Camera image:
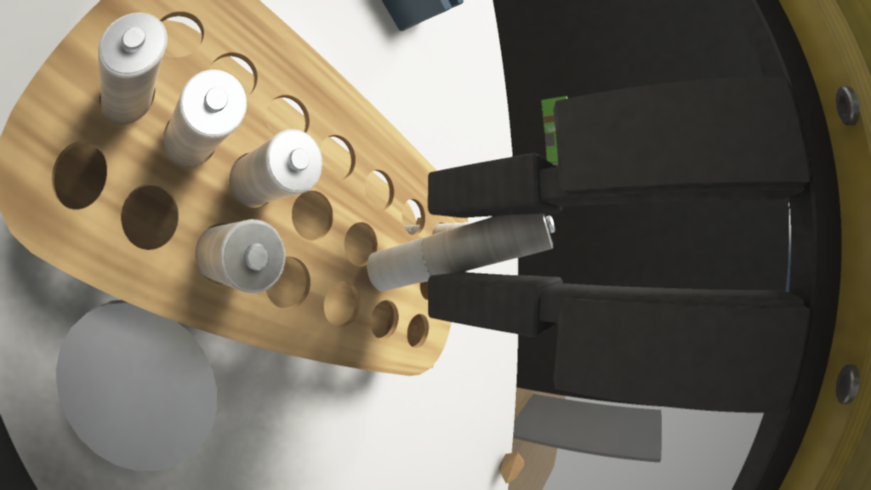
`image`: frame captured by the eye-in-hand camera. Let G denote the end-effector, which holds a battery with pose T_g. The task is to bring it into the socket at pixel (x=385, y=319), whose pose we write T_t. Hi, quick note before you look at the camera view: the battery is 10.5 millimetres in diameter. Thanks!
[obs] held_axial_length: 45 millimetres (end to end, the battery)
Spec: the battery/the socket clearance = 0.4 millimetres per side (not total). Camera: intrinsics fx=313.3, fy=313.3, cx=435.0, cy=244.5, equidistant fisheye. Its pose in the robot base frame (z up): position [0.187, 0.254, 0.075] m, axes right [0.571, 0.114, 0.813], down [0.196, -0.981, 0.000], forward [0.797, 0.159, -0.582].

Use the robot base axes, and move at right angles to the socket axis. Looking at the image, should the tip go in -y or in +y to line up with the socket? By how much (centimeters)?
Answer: 1.28 cm -y
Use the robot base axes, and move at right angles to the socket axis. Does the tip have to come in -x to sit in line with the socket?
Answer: no
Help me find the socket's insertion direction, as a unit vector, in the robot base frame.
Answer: [0.00, 0.00, -1.00]
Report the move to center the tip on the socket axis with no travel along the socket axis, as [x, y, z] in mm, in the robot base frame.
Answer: [6.9, -12.8, 0.0]
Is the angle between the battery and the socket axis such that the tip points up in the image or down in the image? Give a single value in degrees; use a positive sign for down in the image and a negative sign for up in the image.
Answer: +18
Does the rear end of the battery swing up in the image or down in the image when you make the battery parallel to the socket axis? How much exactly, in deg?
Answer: 18° down
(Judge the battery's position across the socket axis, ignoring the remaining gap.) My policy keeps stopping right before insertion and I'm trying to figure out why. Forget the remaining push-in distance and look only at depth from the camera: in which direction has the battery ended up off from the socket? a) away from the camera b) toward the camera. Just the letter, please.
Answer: b
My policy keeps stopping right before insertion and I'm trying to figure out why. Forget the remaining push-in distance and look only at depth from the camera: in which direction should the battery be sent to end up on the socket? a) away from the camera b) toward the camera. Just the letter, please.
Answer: a
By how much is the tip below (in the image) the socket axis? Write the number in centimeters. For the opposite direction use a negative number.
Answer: -1.25
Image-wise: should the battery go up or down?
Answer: Down
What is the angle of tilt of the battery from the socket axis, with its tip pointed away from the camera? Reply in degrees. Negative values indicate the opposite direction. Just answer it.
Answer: -10
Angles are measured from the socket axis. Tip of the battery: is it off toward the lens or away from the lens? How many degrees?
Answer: Toward the lens, 10°
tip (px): [378, 272]
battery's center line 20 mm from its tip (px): [447, 253]
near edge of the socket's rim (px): [370, 318]
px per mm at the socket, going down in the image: 3.5
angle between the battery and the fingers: 25°
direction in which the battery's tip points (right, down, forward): [-0.90, 0.26, 0.35]
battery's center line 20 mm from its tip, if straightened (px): [440, 277]
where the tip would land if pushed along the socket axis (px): [373, 271]
